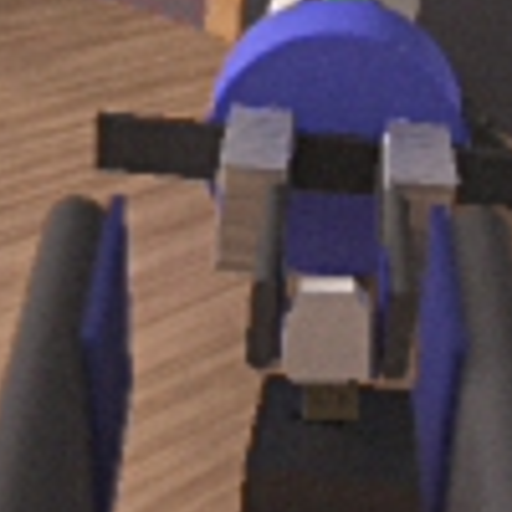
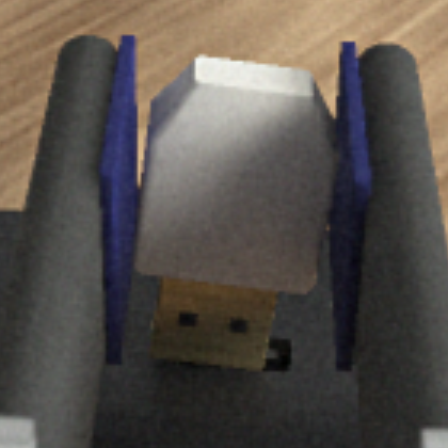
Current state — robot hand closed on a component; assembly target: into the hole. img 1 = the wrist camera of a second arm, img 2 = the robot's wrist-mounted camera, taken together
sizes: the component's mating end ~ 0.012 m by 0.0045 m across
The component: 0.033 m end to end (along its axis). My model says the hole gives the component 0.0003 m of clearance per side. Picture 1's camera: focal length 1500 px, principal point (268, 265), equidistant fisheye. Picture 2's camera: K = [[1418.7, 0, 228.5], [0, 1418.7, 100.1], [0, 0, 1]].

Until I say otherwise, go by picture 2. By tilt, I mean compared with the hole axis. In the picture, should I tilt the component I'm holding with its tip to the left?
No
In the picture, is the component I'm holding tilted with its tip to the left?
Yes
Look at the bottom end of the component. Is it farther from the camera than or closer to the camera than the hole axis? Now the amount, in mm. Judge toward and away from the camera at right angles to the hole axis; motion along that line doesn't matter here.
Closer, 1.2 mm
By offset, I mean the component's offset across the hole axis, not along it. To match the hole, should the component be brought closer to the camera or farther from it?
Farther
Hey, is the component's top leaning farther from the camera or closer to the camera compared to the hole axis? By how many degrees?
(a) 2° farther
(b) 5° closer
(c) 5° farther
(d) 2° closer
c
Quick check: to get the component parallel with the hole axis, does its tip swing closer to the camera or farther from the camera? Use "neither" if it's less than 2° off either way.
Farther
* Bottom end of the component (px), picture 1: (330, 413)
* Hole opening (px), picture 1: (317, 419)
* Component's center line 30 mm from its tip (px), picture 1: (327, 298)
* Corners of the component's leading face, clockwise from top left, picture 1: (303, 408), (357, 407), (357, 419), (303, 420)
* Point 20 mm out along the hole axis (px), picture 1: (326, 340)
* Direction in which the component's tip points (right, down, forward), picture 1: [0.05, 0.86, 0.51]
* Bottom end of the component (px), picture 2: (206, 351)
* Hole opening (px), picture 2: (232, 351)
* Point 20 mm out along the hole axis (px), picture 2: (236, 203)
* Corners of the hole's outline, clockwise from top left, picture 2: (176, 331), (291, 339), (289, 372), (170, 364)
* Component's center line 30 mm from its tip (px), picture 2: (248, 106)
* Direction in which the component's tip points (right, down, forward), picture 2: [-0.14, 0.87, 0.48]
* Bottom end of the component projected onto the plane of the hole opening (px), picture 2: (206, 358)
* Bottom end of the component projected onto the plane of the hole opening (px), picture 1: (330, 417)
